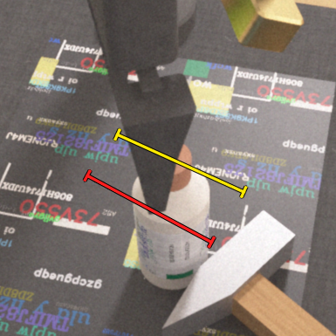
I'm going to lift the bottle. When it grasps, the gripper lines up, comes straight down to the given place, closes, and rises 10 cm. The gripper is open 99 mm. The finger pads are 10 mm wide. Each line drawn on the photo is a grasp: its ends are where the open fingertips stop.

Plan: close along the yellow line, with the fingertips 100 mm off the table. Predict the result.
It slips out as the fingers close.
